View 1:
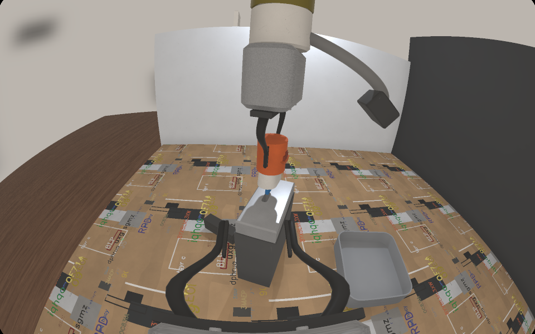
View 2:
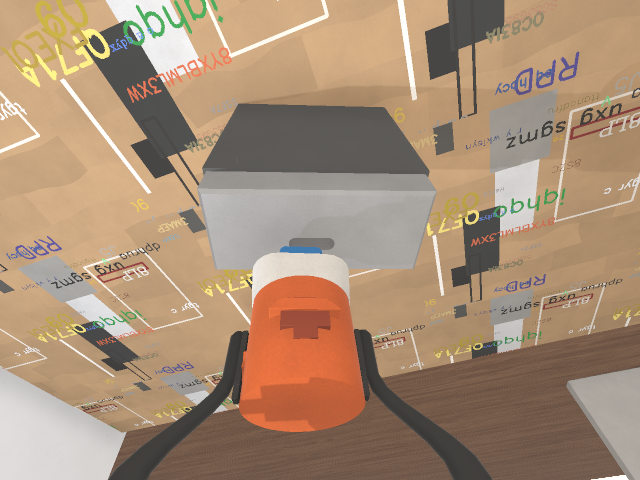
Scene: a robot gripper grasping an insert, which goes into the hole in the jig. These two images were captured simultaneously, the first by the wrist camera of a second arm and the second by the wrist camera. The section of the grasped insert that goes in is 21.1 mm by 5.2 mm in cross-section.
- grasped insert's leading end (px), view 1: x=268, y=190
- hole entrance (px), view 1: x=266, y=196
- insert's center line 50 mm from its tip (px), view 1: x=271, y=158
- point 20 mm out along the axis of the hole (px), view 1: x=267, y=184
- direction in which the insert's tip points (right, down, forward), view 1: [-0.06, 0.87, 0.48]
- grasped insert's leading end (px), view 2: x=300, y=250
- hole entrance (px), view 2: x=311, y=244
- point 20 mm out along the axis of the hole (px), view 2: x=312, y=270
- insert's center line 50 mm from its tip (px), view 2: x=302, y=334
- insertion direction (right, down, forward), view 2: [-0.04, -0.62, 0.79]
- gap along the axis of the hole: 7.3 mm
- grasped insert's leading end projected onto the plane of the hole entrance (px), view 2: x=300, y=241
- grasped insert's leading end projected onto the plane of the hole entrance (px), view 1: x=268, y=194

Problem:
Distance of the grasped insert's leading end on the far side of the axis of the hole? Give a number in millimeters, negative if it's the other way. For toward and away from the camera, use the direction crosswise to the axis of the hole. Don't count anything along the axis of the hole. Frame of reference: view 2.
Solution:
-1.8

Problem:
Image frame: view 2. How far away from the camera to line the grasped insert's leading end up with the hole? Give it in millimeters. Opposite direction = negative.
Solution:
1.8

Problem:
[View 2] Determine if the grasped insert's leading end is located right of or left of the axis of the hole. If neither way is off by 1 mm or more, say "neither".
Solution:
left

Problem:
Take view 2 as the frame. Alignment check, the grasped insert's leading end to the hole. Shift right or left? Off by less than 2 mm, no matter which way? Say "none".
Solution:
right

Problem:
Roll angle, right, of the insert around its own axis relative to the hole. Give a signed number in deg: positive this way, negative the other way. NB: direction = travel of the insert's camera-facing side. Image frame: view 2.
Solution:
3

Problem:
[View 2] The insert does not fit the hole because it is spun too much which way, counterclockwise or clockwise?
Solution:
clockwise
